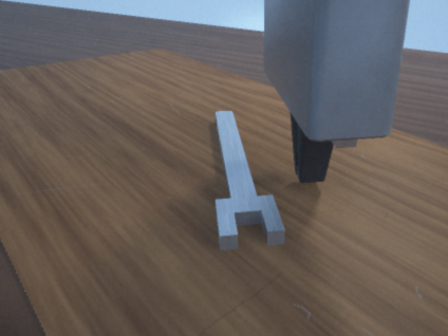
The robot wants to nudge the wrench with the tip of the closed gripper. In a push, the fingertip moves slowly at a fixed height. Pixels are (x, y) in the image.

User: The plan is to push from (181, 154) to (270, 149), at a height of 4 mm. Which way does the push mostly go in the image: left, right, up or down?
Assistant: right

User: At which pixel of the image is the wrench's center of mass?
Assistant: (235, 166)

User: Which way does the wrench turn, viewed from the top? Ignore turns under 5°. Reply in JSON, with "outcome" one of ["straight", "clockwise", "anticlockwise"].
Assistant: {"outcome": "clockwise"}
